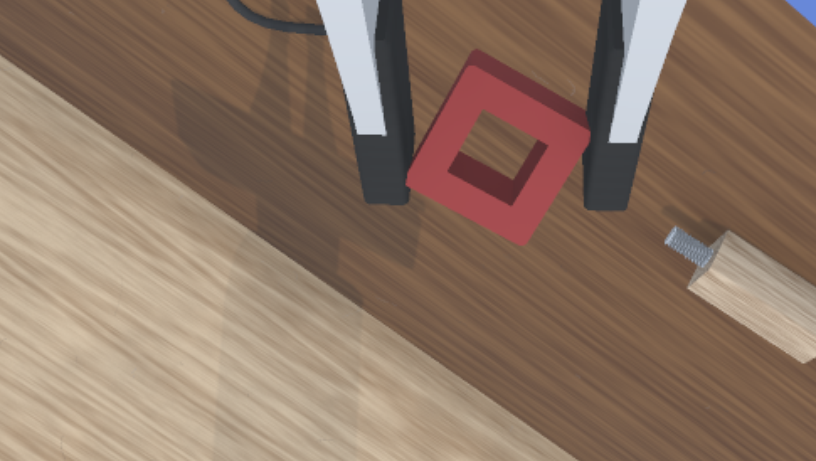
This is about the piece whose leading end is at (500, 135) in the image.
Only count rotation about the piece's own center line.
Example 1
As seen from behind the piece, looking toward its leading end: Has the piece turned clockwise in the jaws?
Yes
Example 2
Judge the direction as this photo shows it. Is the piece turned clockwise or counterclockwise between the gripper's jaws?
Clockwise
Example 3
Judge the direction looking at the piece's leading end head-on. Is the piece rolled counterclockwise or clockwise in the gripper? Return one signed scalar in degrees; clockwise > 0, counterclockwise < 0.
-28
